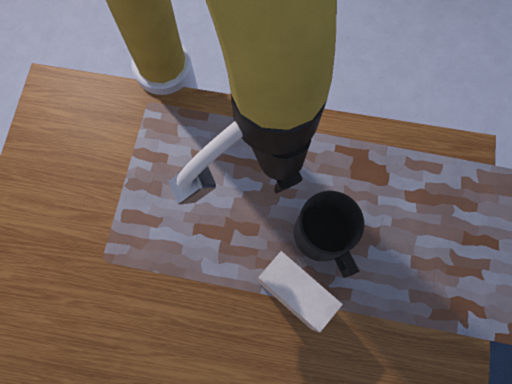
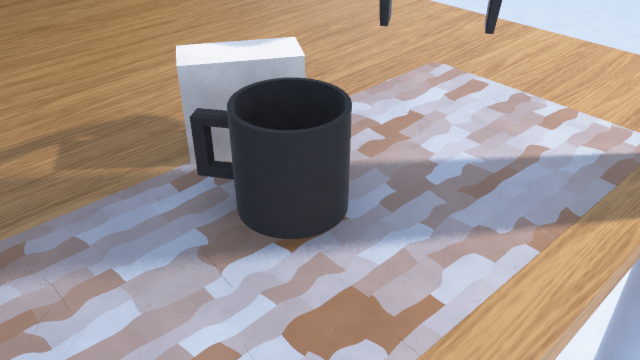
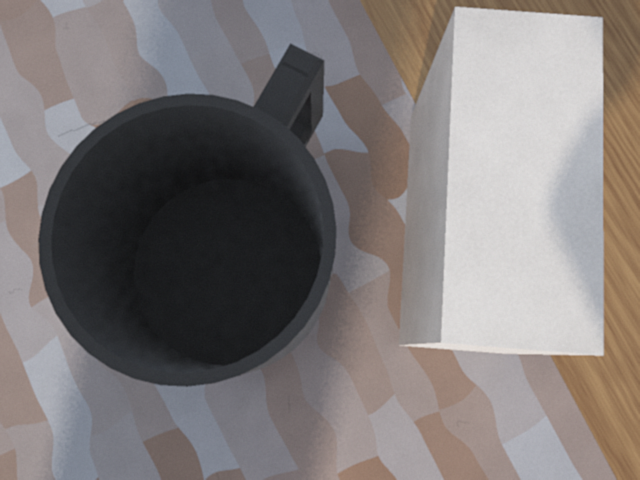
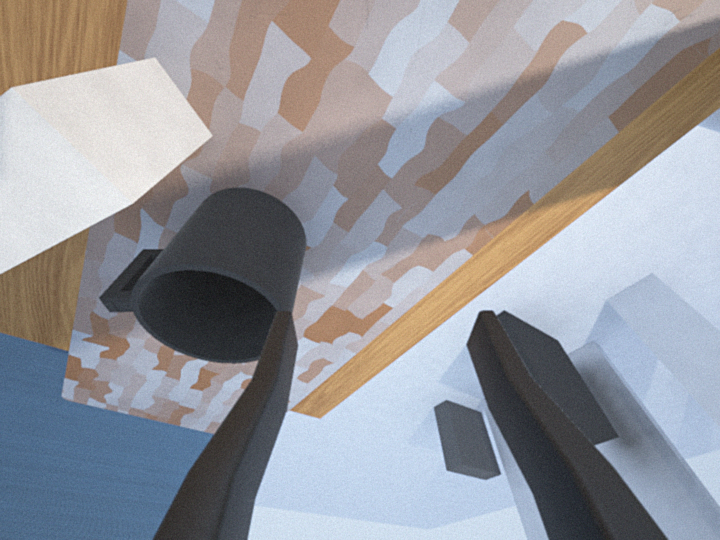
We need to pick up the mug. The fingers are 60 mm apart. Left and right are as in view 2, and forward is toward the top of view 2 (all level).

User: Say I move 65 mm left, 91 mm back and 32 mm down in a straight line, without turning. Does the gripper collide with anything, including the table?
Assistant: No.
